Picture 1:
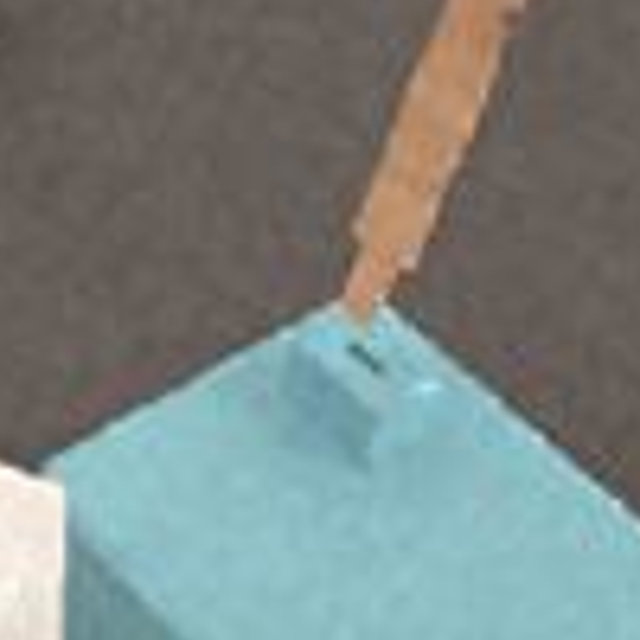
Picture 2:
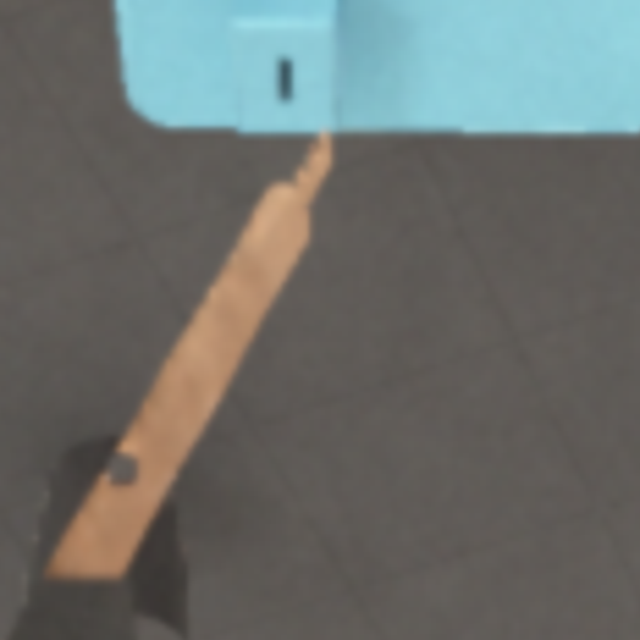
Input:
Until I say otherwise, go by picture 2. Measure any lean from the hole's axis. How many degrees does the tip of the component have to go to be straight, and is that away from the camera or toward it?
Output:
8°, away from the camera
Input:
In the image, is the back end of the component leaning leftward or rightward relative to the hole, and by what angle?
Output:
Leftward, 17°
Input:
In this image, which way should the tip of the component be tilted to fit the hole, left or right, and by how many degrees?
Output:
Left, 17 degrees
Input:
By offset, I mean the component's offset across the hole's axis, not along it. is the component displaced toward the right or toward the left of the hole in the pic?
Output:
toward the right
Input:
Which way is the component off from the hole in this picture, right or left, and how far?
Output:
Right, 3.4 mm
